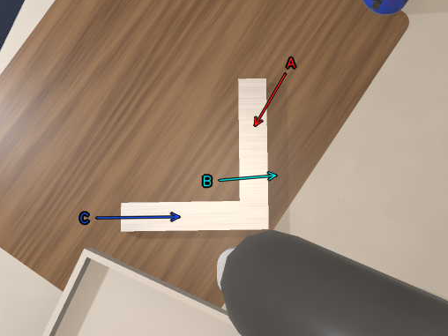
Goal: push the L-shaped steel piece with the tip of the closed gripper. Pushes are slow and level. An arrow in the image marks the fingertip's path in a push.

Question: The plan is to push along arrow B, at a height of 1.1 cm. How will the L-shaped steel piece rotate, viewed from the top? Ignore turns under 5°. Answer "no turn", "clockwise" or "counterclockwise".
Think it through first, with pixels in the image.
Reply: The push goes from (219, 180) to (275, 175).
In the image, it goes mostly right.
The center of mass is at (222, 180).
The push's line passes through the center of mass.
Pushing right, through the center of mass, slides it with almost no turn.
Answer: no turn
